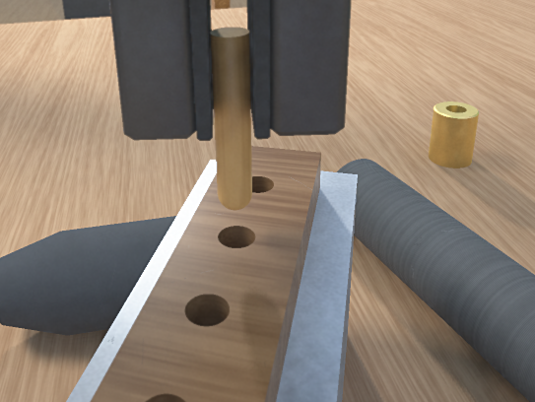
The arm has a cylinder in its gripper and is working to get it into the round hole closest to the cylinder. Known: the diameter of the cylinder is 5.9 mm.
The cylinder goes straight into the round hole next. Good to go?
Yes. It's lined up and straight, so guide it straight in.
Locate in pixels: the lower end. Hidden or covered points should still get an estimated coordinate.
(235, 207)
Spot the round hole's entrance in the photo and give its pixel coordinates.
(236, 236)
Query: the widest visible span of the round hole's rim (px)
37
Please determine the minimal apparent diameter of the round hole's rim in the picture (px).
23
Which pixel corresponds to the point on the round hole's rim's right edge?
(255, 236)
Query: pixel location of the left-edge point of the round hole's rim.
(217, 237)
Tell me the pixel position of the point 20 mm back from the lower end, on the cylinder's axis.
(231, 98)
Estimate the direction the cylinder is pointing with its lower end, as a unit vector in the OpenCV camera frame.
[0.05, 0.93, 0.37]
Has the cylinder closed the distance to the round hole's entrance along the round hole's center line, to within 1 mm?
no
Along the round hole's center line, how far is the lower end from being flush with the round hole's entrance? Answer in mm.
6.3 mm
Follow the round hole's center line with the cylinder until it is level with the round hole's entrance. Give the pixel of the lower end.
(236, 237)
